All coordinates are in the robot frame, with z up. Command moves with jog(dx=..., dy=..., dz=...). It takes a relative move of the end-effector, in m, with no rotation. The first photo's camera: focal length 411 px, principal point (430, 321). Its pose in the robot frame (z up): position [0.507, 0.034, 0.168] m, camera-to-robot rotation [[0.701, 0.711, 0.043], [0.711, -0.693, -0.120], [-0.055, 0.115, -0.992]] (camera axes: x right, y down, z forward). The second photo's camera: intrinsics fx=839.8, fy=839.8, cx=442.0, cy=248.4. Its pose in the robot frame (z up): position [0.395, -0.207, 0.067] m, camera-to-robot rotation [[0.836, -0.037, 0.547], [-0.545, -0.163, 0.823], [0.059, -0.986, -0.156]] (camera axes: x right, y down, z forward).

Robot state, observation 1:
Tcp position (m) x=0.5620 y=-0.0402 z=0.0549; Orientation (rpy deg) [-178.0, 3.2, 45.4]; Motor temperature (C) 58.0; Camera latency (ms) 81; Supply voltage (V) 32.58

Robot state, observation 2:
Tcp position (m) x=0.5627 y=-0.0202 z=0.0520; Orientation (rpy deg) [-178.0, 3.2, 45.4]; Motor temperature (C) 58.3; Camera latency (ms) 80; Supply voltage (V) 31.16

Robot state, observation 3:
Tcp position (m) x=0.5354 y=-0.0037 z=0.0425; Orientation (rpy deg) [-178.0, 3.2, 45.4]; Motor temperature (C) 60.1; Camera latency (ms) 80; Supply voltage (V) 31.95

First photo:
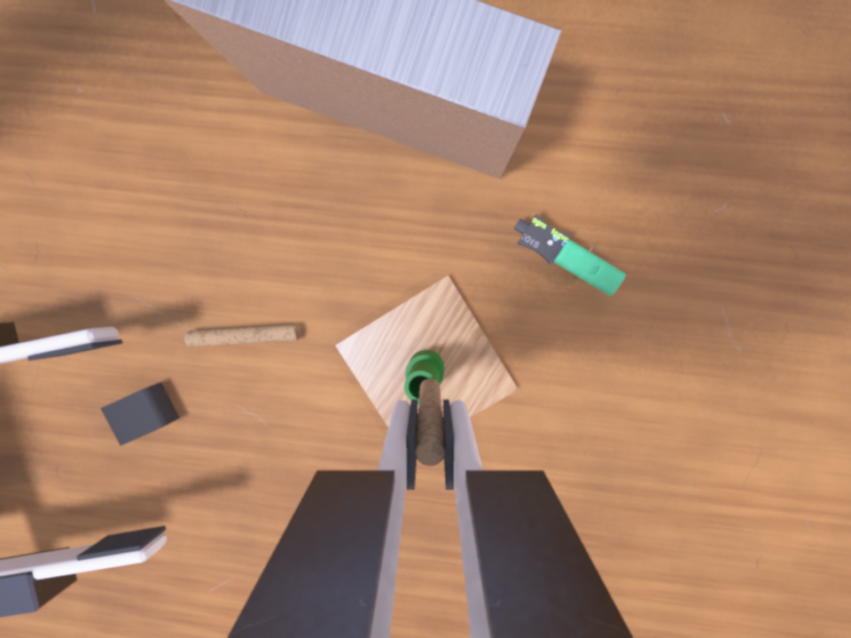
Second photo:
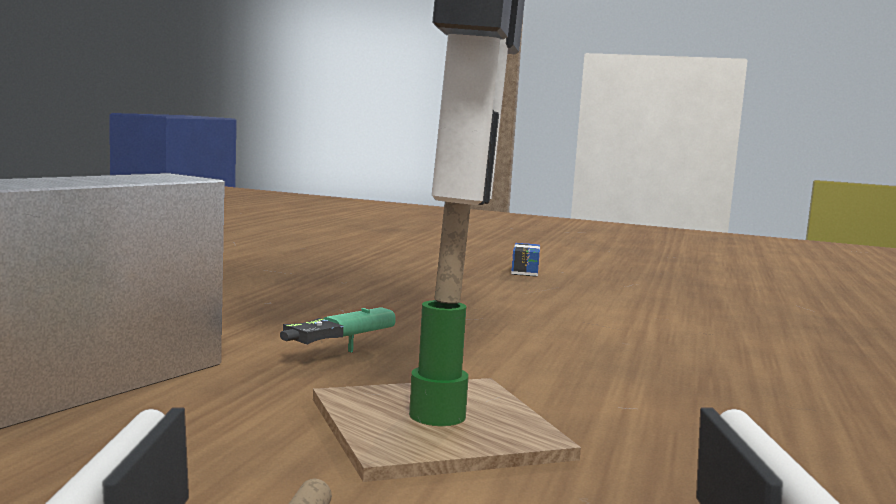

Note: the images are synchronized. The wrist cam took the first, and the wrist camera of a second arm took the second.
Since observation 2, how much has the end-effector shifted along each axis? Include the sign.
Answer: x=-0.0273 y=0.0165 z=-0.0095
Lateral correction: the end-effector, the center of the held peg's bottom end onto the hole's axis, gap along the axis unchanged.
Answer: jog(dx=-0.0027, dy=-0.0026, dz=0.0000)
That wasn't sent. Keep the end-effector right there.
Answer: jog(dx=0.0000, dy=0.0000, dz=0.0000)
